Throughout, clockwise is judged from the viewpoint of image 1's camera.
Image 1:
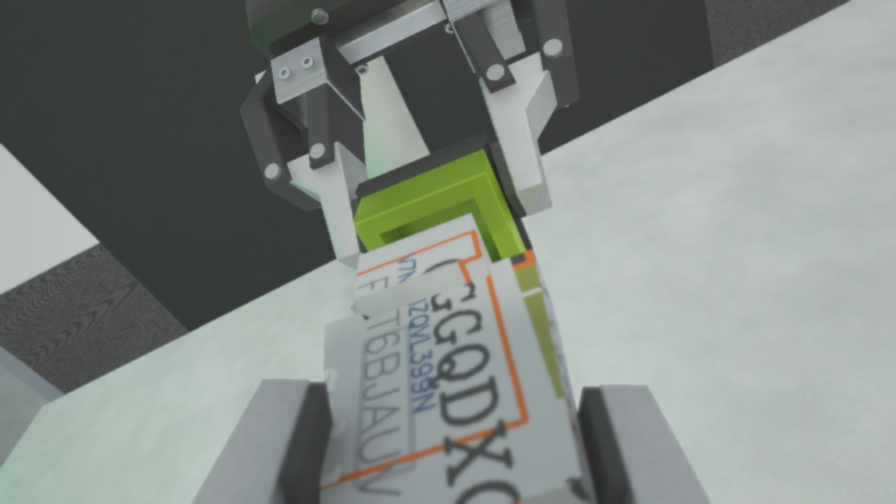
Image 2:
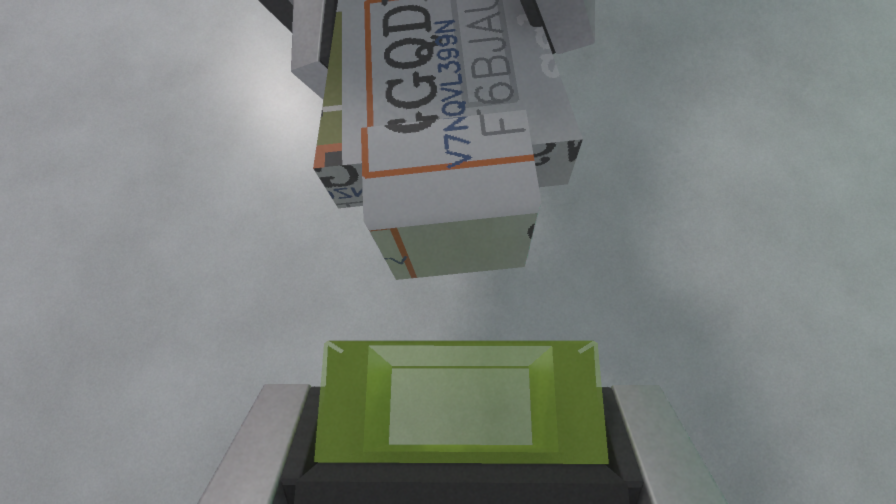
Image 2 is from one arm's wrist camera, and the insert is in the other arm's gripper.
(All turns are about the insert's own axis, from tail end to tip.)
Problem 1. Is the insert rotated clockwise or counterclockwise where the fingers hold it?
counterclockwise
